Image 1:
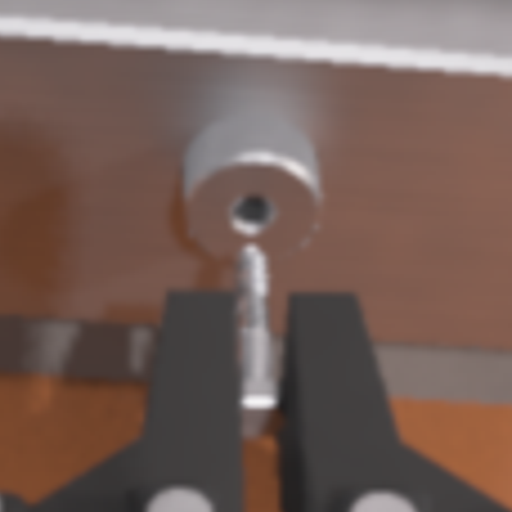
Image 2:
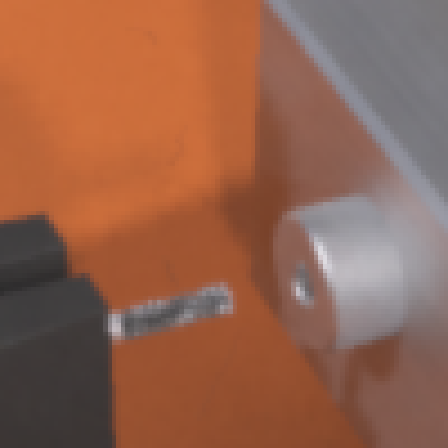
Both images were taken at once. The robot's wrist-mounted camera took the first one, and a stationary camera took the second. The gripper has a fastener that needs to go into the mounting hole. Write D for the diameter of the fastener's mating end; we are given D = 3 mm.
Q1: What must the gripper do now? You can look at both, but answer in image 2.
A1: It's lined up and straight, so slide it straight in.
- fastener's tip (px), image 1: [249, 260]
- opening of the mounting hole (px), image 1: [252, 213]
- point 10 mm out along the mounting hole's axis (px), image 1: [258, 277]
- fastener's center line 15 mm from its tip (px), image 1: [255, 368]
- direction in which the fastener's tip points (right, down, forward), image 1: [0.01, -0.67, 0.74]
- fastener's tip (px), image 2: [226, 298]
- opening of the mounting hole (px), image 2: [302, 283]
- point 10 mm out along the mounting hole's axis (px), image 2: [205, 309]
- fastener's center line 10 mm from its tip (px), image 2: [128, 324]
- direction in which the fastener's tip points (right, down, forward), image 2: [0.94, -0.24, 0.26]
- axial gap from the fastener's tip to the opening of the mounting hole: 8 mm
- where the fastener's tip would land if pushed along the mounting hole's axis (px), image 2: [299, 279]
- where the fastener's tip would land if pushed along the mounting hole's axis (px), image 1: [246, 212]
